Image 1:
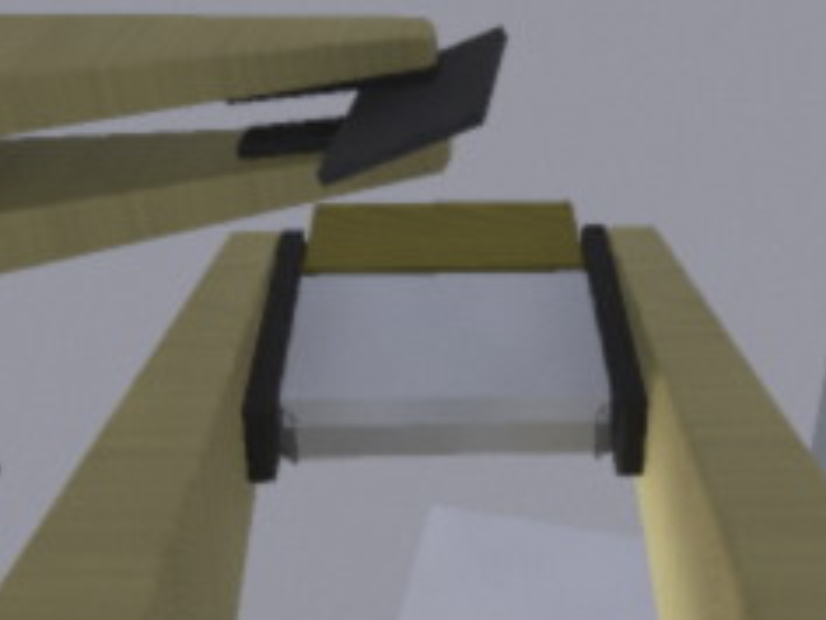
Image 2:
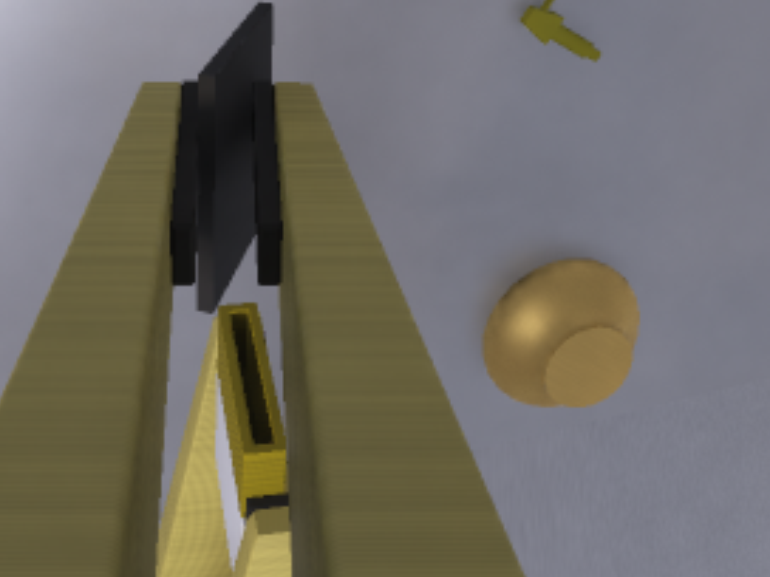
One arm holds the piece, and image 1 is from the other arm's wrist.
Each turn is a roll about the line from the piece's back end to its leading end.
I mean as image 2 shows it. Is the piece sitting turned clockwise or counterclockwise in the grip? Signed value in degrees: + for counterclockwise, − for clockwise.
-18
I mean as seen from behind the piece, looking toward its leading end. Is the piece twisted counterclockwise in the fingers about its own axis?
no
